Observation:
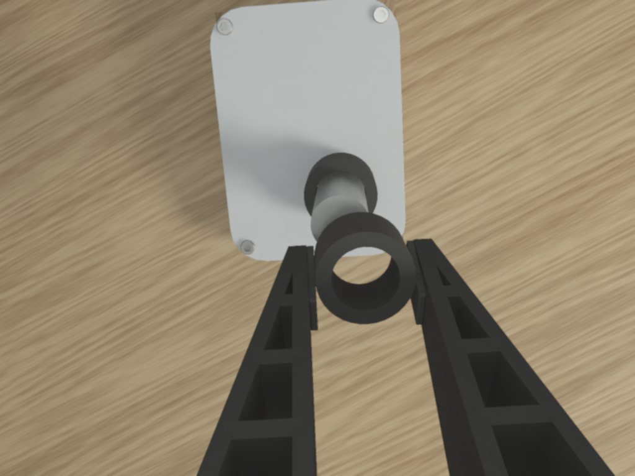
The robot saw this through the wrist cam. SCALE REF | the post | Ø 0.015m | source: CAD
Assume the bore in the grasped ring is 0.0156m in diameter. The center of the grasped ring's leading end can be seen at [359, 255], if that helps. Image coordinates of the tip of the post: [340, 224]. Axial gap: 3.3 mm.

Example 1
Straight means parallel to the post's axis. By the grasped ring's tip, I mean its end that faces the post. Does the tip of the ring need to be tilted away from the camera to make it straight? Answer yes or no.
yes
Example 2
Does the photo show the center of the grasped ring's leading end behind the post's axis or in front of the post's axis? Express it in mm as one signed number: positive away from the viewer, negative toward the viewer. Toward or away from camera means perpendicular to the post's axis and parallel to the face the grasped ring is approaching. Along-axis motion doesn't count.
7
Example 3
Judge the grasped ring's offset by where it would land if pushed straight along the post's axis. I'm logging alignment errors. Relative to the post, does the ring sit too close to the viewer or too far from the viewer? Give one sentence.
It sits too far from the viewer.
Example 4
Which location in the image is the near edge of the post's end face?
[338, 195]
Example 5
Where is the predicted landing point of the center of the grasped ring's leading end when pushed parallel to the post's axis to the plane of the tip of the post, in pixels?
[359, 251]
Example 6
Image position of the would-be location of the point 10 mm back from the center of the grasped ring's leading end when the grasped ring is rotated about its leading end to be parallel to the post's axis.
[361, 267]
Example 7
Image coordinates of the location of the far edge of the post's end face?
[341, 252]
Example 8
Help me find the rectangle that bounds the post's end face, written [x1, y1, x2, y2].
[310, 195, 369, 252]
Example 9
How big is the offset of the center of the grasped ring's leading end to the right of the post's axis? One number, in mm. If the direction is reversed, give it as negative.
5
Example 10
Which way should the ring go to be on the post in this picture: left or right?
left
